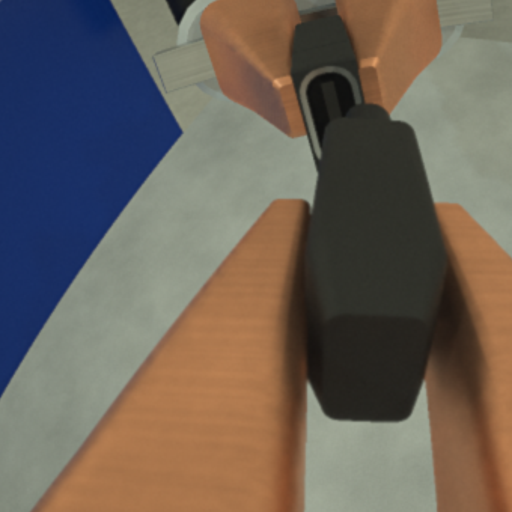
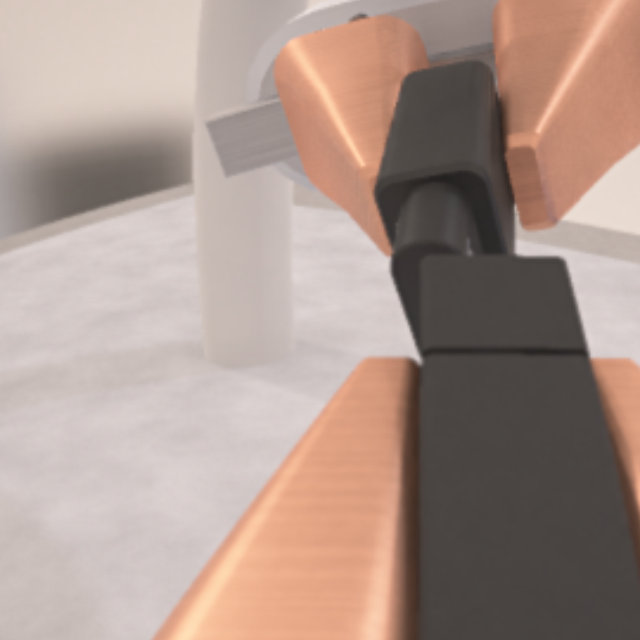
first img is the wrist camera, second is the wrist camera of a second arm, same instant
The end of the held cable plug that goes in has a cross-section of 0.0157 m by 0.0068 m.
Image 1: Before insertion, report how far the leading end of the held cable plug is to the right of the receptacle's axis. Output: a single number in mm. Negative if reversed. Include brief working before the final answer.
Tip at (366, 152), receptacle at (335, 118)
Gap along the axis ≈ 9.8 mm
Pushed straight in, it lands at (360, 127)
Its miss has a component of 22.4 px right
Scale that way ≈ 6.07 px/mm
Offset = 22.4 / 6.07 = 3.7 mm
So: +3.7
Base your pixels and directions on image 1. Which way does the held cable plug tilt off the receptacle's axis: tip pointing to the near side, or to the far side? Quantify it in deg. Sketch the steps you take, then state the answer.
Tip at (366, 152)
30 mm back along its center line: (369, 268)
If it were straight, that would be at (394, 278)
The difference has a component of 13.8 px to the near side
At about 7.64 px/mm, that's 13.8 / 7.64 = 1.8 mm
Its tail end leans asin(1.8 / 30) = 3° that way, so its tip points to the far side
So: 3 degrees to the far side
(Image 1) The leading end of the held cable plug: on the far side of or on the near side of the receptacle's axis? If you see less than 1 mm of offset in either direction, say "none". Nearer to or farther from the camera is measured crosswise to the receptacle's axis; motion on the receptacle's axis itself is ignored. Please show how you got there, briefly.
Image 1: tip at (366, 152), receptacle at (335, 118)
Image 2: tip at (441, 312), receptacle at (488, 357)
Let g be the gap along the axis, d the offset away from image 1's camera, and s the offset to the right in image 1
s ≈ 3.7 mm
In image 1 it looks 5.6 mm out along the axis: 0.37 g + 0.93 d - 0.05 s = 5.6
In image 2 it looks 4.5 mm out along the axis: 0.62 g - 0.78 d + 0.07 s = 4.5
Solving: g = 9.8 mm, d = 2.3 mm
So: far side
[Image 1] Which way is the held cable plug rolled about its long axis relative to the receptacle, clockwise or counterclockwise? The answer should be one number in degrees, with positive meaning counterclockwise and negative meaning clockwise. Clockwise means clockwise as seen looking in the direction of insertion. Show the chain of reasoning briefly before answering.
Across its tip, its midline runs from (343, 151) to (388, 153)
Matched to the receptacle, that would run from (343, 156) to (388, 148)
So it's rolled about 14° clockwise
So: -14
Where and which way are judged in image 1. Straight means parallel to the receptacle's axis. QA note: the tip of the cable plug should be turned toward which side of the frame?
Left
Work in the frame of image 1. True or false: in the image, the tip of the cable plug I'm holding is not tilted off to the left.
True
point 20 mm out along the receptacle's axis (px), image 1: (343, 174)
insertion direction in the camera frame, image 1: [-0.04, -0.64, 0.77]
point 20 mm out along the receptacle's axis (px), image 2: (476, 234)
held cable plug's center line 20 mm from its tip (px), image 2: (452, 200)
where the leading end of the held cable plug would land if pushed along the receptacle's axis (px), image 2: (443, 381)
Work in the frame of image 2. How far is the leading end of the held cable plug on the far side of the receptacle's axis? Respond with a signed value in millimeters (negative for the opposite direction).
+2.2
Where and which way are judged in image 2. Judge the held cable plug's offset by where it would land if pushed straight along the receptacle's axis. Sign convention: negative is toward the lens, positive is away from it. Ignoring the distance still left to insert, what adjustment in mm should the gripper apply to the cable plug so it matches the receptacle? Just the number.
-2.2
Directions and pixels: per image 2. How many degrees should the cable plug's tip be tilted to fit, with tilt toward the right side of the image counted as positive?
5°
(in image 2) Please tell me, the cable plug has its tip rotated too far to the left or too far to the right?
Too far to the left.
